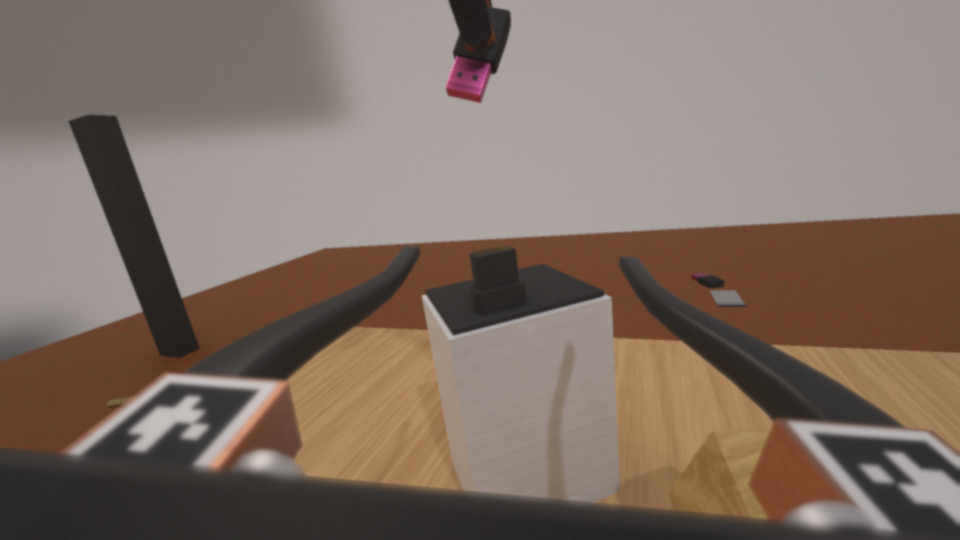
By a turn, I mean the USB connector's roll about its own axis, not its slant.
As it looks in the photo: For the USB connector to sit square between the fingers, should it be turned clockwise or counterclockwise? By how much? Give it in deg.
Clockwise, 12 deg

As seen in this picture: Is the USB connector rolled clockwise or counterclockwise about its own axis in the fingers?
Counterclockwise

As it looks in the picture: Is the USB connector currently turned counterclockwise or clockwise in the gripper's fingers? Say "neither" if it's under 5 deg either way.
Counterclockwise

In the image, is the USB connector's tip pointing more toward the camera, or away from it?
Toward
